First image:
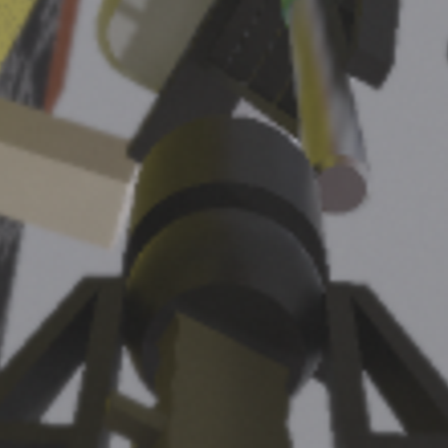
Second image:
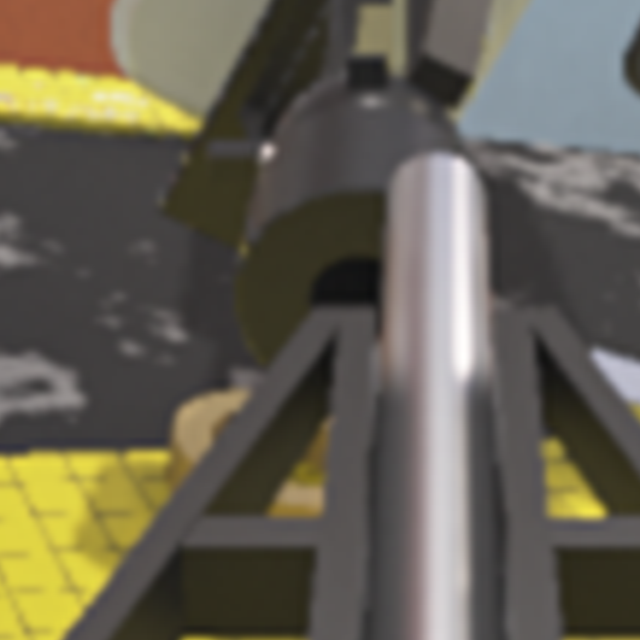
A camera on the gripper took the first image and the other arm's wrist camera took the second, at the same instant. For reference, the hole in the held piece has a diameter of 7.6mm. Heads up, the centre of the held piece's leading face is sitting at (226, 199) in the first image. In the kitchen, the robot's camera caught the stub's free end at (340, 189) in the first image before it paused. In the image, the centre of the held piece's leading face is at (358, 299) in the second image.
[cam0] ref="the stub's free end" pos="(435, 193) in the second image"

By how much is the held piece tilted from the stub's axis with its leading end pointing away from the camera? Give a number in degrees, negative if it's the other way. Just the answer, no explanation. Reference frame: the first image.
0
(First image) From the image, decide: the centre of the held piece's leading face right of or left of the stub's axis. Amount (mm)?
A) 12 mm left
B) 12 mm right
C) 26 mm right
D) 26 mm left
A
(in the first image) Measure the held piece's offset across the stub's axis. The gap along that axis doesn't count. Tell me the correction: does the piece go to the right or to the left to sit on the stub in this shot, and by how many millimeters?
To the right, 12 millimeters
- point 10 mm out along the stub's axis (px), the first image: (347, 235)
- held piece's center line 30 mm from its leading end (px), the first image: (223, 371)
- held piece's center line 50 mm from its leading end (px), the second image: (378, 50)
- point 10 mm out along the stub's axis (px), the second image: (435, 135)
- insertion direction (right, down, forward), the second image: [0.01, 0.29, -0.96]
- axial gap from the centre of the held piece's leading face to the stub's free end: 2 mm
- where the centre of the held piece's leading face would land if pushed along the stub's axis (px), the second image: (357, 316)
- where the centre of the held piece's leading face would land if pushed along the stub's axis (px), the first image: (226, 189)
